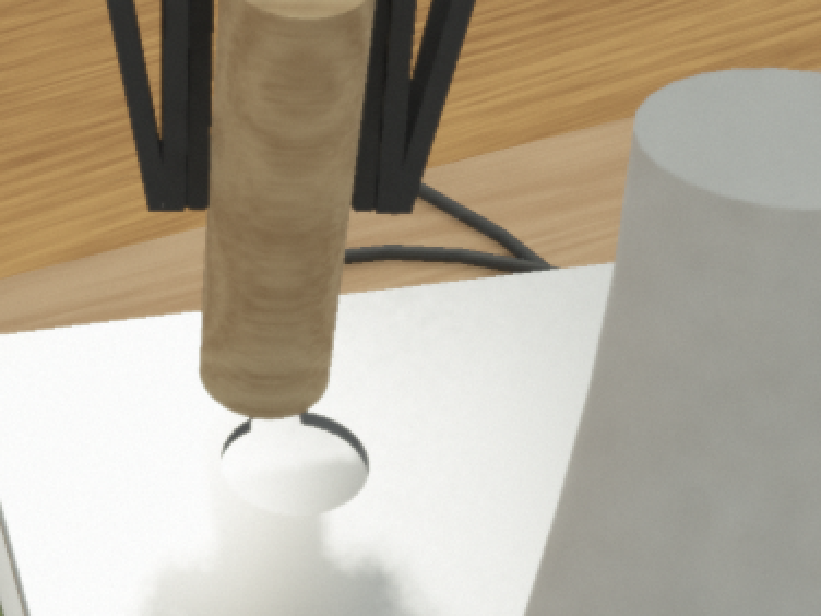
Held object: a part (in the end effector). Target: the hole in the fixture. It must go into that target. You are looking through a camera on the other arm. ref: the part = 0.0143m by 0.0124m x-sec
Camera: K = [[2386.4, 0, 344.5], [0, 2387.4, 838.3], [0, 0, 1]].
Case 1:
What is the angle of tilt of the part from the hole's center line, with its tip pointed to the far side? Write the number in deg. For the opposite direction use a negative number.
+2

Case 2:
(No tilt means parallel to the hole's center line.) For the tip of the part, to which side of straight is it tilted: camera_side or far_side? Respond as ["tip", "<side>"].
["tip", "far_side"]

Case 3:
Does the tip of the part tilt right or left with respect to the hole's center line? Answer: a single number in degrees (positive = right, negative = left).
-1

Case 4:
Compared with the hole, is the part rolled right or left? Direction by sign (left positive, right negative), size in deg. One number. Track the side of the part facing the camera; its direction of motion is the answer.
+11

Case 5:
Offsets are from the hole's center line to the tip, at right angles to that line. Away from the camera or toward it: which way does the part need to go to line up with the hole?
toward
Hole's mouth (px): (295, 461)
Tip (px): (264, 372)
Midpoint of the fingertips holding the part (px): (278, 200)
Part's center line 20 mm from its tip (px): (278, 203)
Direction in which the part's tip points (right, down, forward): [-0.09, 0.57, 0.82]
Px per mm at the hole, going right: 10.7
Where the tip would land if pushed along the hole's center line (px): (261, 412)
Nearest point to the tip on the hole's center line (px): (298, 421)
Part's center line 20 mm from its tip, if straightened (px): (276, 197)
